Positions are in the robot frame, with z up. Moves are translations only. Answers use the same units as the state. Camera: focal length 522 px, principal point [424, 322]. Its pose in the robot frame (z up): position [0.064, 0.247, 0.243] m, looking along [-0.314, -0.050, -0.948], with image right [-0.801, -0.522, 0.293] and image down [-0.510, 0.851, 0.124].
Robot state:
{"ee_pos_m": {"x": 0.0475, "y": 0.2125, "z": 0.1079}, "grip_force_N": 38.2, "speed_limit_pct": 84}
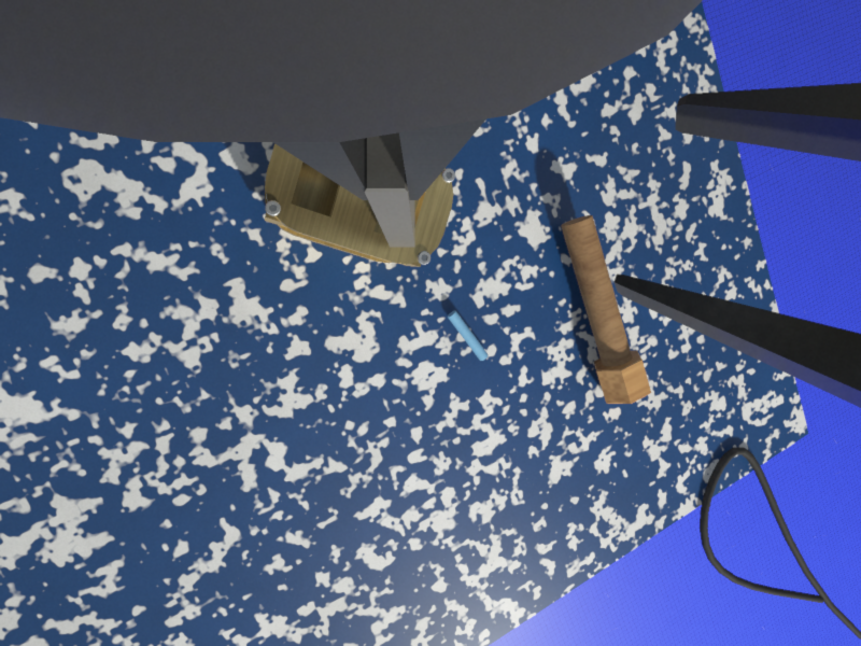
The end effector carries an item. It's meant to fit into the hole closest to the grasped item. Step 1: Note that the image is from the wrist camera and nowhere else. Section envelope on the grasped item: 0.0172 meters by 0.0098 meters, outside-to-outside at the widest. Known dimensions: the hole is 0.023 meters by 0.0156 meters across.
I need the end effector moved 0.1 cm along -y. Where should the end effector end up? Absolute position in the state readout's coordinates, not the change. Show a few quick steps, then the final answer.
Now at {"x": 0.0475, "y": 0.2125, "z": 0.1079}
Move by {"x": 0.0000, "y": -0.0010, "z": 0.0000}
x: 0.0475 + 0.0000 = 0.0475
y: 0.2125 - 0.0010 = 0.2115
z: 0.1079 + 0.0000 = 0.1079
Answer: {"x": 0.0475, "y": 0.2115, "z": 0.1079}

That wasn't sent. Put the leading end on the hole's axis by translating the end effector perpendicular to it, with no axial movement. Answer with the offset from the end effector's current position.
{"x": 0.0031, "y": -0.0054, "z": 0.0000}
